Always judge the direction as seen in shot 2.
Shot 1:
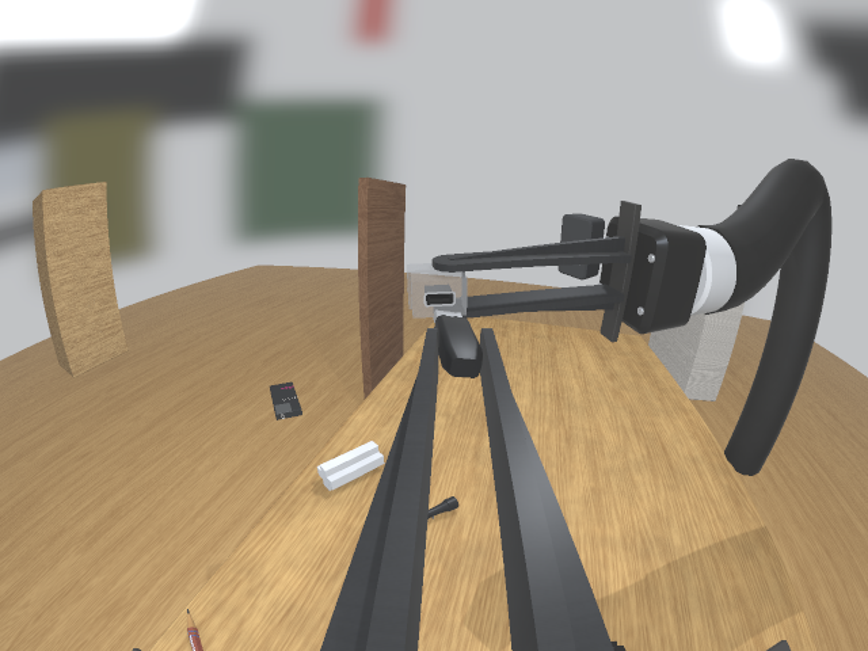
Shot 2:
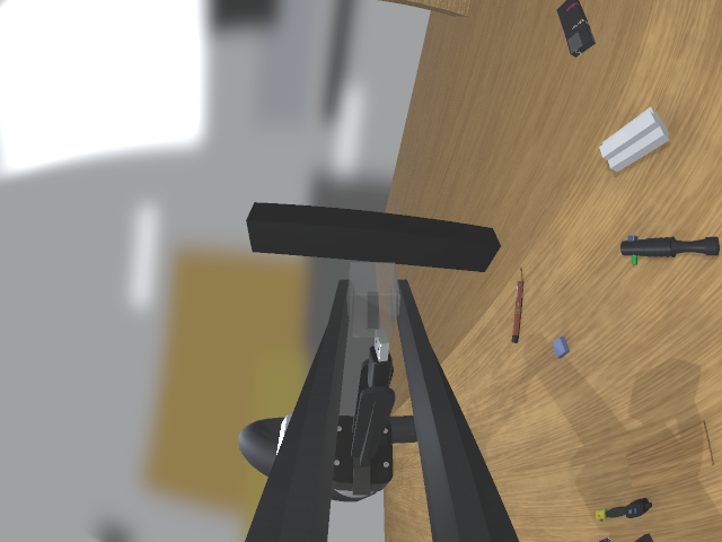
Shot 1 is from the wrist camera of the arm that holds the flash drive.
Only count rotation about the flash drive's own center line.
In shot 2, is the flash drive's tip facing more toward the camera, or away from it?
toward

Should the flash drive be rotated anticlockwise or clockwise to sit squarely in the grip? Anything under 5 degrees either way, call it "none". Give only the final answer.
clockwise

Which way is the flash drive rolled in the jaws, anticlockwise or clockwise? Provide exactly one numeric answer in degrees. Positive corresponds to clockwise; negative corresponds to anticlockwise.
-11
